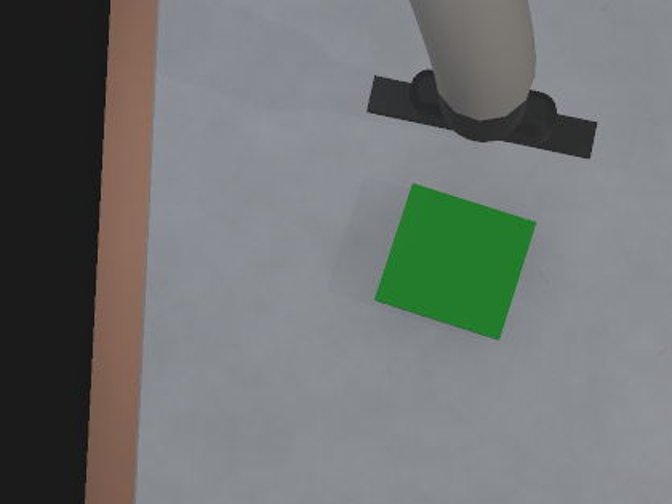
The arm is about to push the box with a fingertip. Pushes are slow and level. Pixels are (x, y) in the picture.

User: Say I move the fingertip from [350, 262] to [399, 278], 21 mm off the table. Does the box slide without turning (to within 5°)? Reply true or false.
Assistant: false
